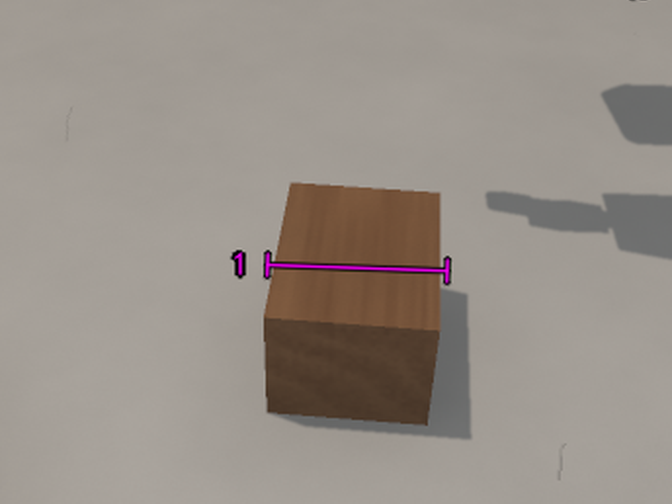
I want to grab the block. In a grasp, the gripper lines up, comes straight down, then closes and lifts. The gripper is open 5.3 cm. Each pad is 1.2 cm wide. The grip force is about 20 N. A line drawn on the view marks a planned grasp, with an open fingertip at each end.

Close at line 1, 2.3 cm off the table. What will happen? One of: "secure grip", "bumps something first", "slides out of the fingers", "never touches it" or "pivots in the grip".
secure grip
